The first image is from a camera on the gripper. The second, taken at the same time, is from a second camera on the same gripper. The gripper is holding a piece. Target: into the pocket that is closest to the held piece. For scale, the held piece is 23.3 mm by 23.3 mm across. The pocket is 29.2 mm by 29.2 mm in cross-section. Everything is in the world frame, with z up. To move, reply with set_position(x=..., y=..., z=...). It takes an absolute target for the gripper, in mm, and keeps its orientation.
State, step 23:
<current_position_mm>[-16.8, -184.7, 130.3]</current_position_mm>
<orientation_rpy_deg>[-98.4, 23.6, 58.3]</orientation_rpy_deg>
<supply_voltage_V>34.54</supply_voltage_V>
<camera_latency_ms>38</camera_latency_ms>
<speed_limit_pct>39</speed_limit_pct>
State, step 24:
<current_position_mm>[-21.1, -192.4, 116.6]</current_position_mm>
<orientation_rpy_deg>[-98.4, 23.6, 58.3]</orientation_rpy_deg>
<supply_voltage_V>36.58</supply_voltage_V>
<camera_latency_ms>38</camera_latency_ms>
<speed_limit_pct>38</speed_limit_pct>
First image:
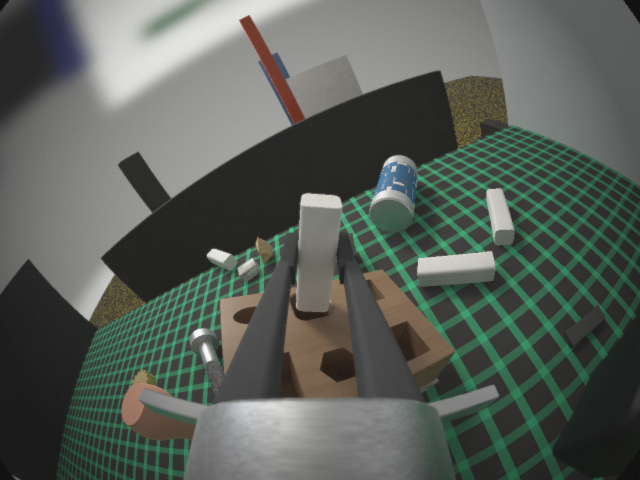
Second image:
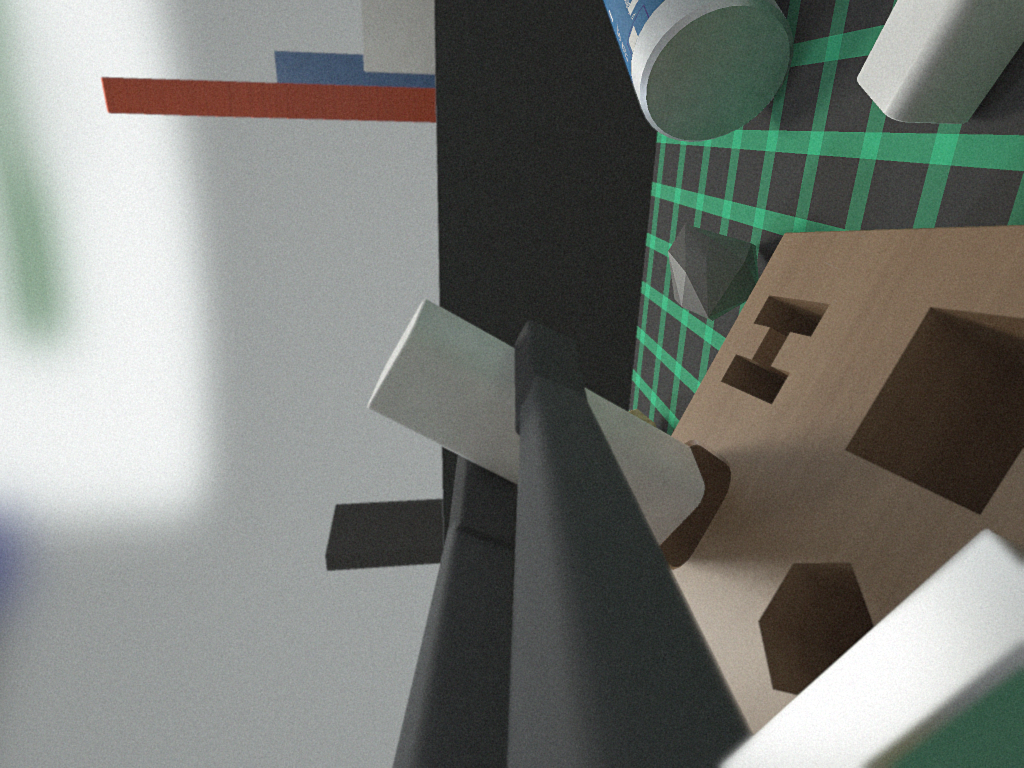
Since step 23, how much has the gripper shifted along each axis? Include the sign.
[-4.3, -7.7, -13.7]
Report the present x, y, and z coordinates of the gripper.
[-21.1, -192.4, 116.6]
